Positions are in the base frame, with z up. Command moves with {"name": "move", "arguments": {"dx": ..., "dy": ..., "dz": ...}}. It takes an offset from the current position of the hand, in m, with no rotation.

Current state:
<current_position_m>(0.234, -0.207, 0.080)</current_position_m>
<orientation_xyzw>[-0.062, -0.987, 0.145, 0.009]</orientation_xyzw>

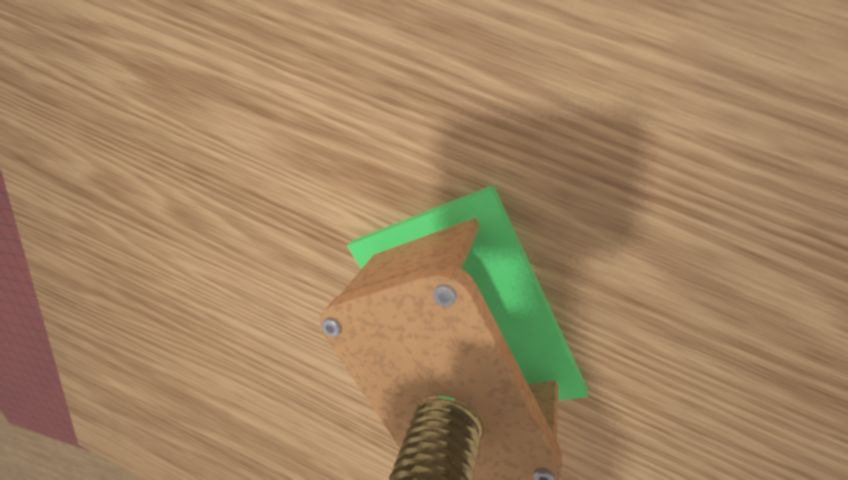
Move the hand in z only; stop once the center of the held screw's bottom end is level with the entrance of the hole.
{"name": "move", "arguments": {"dx": 0.000, "dy": 0.000, "dz": -0.002}}
